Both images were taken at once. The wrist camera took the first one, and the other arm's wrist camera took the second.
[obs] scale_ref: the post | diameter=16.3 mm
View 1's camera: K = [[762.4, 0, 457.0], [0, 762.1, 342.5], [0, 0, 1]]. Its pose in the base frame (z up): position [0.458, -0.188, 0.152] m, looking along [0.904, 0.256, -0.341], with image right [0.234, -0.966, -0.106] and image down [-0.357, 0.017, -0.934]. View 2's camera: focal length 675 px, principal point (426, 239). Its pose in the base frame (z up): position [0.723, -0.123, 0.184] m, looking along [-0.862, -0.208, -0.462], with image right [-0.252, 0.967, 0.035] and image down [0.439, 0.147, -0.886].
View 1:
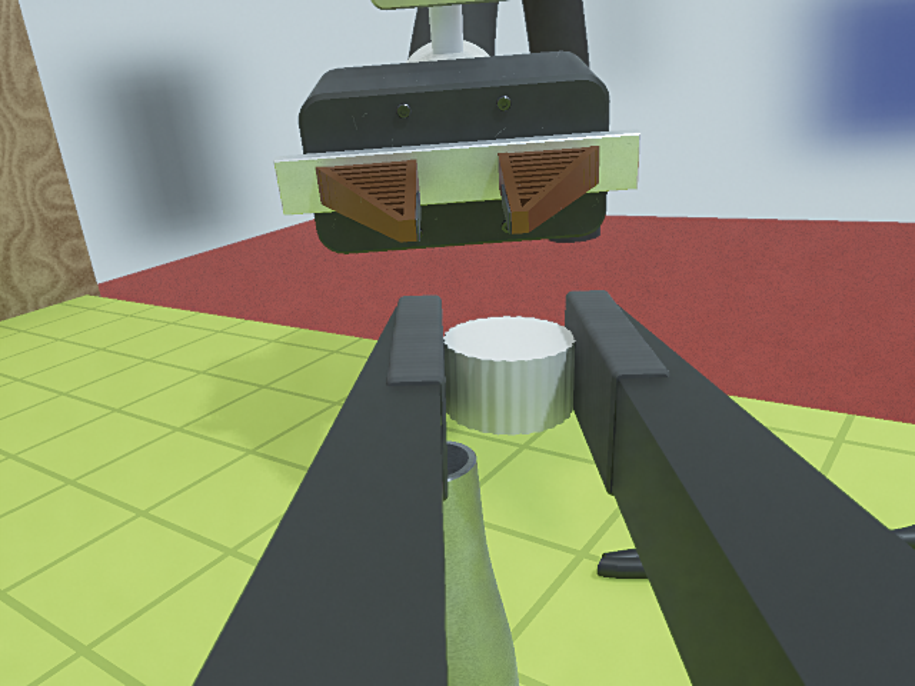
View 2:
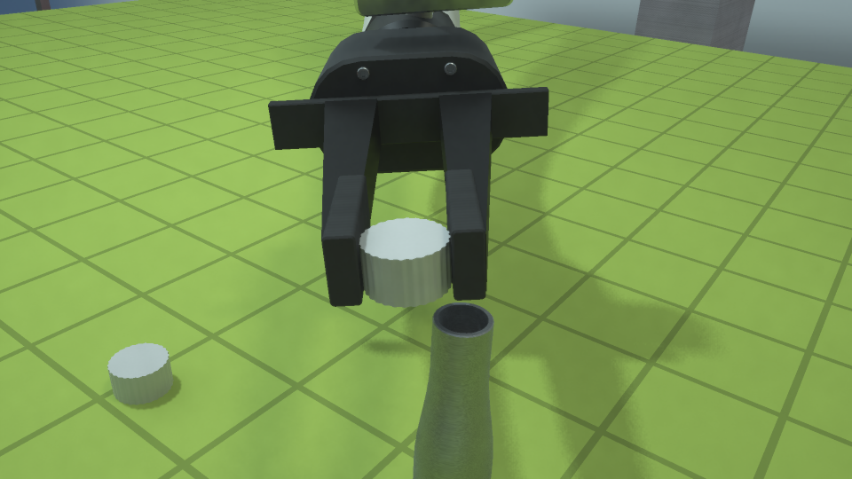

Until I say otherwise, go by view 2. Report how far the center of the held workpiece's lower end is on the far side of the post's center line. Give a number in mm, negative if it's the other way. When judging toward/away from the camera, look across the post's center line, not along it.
0.3

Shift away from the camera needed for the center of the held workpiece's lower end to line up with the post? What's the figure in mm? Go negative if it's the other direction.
-0.3

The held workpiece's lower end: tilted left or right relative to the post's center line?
right

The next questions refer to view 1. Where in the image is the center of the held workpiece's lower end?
(508, 406)

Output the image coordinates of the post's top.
(432, 460)

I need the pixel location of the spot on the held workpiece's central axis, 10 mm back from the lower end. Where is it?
(508, 354)

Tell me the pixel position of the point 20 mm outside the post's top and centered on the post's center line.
(419, 360)

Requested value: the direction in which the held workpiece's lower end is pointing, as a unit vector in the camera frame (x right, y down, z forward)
[0.02, 0.94, 0.34]

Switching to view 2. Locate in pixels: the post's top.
(463, 318)

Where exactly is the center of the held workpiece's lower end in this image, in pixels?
(407, 283)

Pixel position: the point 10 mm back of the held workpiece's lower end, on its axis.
(405, 248)

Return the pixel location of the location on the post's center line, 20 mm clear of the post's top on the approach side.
(468, 251)

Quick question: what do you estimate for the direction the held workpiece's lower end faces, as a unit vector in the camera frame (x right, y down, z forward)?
[0.05, 0.89, 0.46]

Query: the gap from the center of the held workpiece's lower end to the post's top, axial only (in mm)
9.8 mm

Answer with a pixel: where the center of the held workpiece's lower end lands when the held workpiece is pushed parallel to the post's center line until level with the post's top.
(406, 314)

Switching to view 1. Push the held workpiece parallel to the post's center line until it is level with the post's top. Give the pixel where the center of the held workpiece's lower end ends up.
(513, 454)
